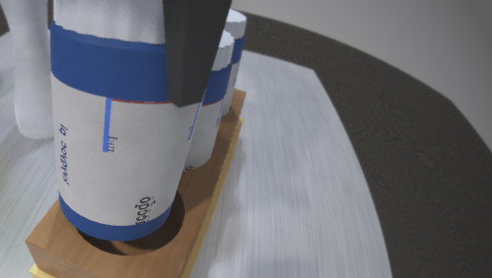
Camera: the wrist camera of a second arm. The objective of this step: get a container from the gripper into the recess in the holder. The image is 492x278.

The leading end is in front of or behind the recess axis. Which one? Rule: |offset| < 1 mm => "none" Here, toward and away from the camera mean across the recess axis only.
Behind
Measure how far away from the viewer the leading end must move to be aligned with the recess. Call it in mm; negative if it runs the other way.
-3
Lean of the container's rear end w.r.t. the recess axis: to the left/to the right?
Right
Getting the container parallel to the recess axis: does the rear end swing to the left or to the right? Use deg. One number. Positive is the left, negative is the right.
6
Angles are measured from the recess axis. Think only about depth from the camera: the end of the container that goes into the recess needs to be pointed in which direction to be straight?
Away from the camera
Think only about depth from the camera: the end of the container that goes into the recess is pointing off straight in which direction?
Toward the camera
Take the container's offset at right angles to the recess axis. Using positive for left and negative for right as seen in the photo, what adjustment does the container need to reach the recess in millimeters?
-7 mm
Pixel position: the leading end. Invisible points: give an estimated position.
(115, 198)
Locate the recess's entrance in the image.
(128, 206)
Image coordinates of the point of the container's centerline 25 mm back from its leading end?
(119, 159)
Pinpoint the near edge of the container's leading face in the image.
(115, 240)
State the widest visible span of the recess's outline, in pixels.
113
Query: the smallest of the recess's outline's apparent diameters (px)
88
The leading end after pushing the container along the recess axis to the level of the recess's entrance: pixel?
(115, 201)
